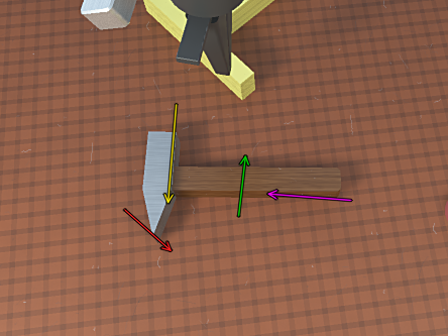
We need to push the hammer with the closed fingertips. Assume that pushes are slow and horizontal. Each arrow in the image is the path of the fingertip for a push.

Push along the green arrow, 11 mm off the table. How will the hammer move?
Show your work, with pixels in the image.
The push goes from (238, 215) to (245, 156).
In the image, it goes mostly up.
The center of mass is at (170, 177).
The push's line passes right of the center of mass.
Pushing up, right of the center of mass, turns it counterclockwise.
Answer: It slides, and turns counterclockwise by about 30° (seen from above).
